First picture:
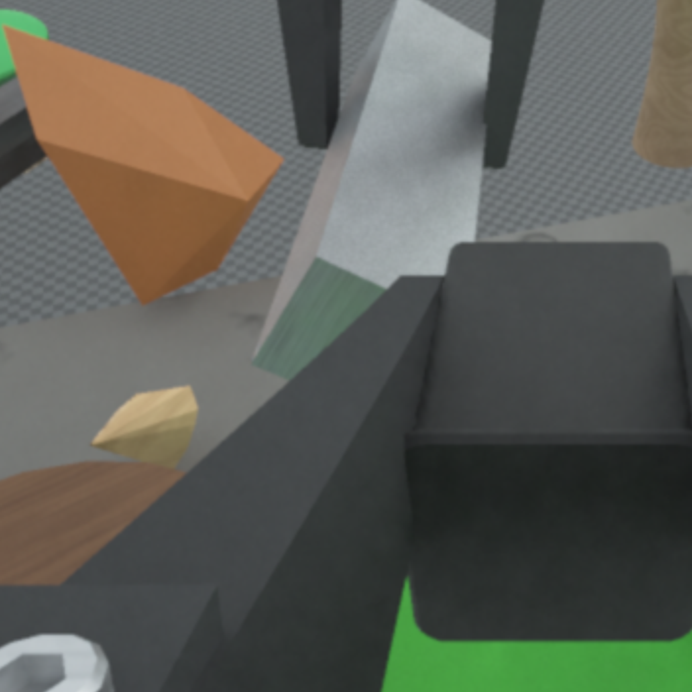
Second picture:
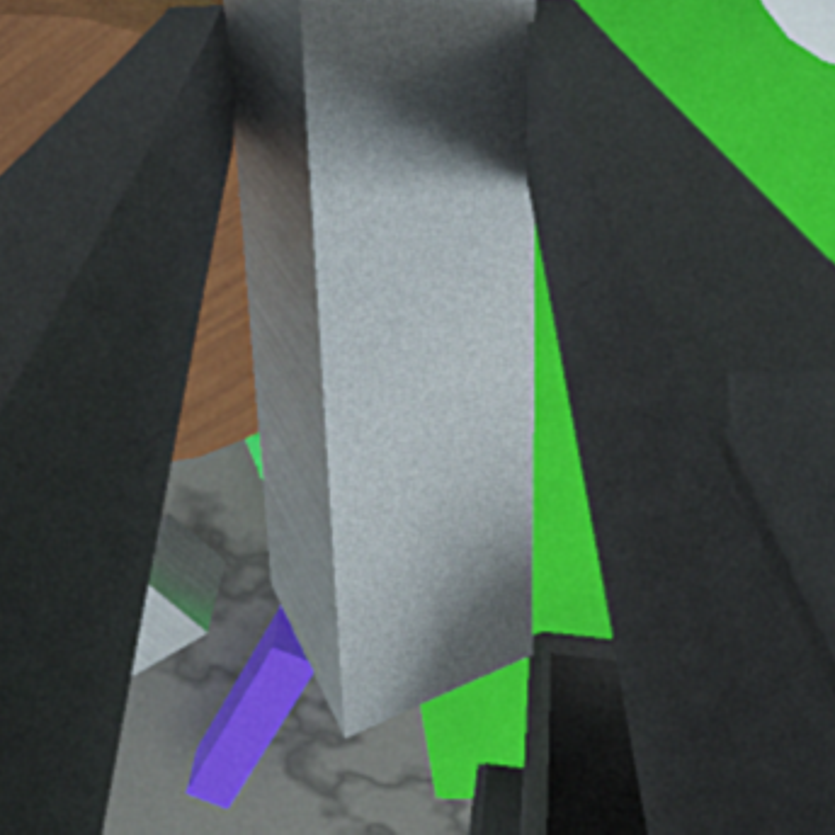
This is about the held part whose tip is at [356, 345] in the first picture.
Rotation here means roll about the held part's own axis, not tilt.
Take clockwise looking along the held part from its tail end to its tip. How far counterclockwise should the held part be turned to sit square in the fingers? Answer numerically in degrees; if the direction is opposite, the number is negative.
-25
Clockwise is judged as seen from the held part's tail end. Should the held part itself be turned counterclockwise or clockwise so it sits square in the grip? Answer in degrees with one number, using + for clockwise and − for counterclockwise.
+25
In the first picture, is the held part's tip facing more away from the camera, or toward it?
toward
